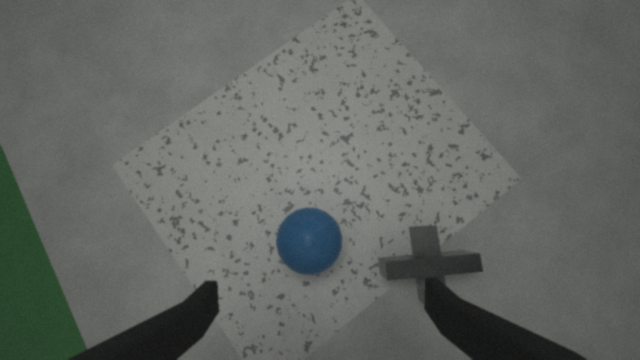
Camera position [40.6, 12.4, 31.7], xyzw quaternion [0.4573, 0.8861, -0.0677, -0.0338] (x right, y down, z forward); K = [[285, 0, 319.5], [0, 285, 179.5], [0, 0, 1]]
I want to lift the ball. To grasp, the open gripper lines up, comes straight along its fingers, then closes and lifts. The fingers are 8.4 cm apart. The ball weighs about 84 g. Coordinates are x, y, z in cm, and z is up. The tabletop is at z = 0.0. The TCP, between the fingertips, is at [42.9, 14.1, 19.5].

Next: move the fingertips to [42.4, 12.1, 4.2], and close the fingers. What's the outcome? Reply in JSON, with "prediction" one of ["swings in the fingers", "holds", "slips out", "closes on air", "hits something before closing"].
{"prediction": "holds"}

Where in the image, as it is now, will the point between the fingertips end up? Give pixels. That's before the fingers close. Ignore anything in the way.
[306, 237]

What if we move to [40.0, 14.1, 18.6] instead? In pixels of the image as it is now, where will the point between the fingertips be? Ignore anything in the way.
[358, 235]

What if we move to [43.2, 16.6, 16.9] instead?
[359, 317]

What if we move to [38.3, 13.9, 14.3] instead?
[362, 206]

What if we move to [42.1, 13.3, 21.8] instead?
[317, 277]

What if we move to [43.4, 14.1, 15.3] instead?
[316, 283]

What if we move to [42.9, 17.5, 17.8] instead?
[382, 332]
